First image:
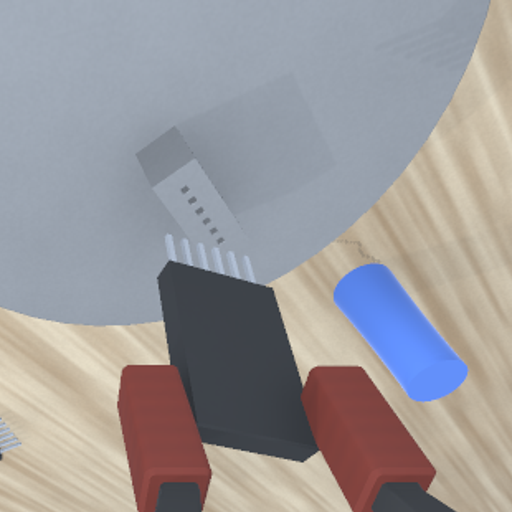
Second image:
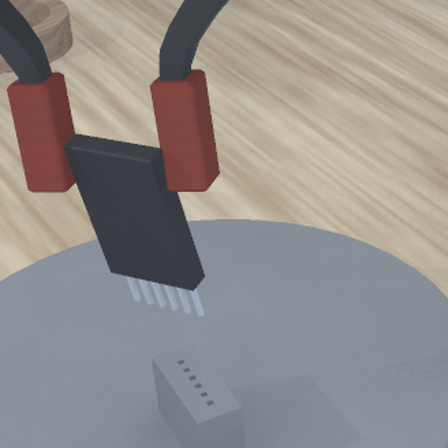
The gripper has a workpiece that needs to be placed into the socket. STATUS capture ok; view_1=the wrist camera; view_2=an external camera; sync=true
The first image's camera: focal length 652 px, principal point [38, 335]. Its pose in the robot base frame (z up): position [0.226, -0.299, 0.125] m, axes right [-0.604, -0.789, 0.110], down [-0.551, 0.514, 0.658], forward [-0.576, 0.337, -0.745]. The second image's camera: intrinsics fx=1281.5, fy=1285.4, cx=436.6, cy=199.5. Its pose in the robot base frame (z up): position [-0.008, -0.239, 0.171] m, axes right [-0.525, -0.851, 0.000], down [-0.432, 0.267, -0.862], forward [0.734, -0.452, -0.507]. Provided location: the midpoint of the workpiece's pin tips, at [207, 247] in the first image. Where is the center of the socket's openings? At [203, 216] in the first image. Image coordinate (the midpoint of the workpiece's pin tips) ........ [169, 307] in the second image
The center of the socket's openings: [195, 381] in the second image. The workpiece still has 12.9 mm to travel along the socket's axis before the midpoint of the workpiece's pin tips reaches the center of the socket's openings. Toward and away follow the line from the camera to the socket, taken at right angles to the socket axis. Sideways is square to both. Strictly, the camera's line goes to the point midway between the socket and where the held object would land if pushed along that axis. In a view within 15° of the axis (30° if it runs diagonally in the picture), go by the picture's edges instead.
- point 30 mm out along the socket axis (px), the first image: [272, 336]
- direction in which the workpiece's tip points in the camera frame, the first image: [0.01, -0.77, 0.64]
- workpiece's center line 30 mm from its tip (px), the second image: [117, 163]
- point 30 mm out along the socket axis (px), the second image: [177, 229]
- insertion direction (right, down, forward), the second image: [0.00, 0.86, 0.51]
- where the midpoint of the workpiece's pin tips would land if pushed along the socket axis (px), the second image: [177, 369]
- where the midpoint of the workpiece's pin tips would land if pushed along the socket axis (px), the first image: [182, 202]
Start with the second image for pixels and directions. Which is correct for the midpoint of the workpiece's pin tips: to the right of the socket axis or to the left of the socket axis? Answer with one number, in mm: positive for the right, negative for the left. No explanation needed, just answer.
-2.7
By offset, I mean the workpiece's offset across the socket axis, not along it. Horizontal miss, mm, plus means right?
-2.7 mm
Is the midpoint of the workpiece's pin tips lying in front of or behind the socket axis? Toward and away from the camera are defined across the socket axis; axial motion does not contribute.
behind
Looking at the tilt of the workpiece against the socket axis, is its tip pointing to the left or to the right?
right
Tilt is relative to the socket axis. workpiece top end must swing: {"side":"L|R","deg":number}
{"side":"R","deg":9.3}
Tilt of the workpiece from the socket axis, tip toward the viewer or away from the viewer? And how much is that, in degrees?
away, 6.0°
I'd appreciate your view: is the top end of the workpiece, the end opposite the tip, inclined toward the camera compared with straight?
Yes
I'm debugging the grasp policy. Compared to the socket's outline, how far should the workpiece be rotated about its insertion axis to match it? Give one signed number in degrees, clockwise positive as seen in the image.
34.0°
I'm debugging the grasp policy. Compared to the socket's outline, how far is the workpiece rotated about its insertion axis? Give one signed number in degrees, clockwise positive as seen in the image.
-34.0°
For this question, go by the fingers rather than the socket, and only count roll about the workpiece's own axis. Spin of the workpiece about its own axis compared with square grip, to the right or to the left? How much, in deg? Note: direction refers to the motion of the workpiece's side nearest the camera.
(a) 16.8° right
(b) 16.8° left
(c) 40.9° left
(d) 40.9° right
b
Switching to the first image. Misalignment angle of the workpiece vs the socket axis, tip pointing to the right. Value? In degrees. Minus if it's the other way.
+10.4
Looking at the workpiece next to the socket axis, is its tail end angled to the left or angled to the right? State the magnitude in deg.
left, 10.4°
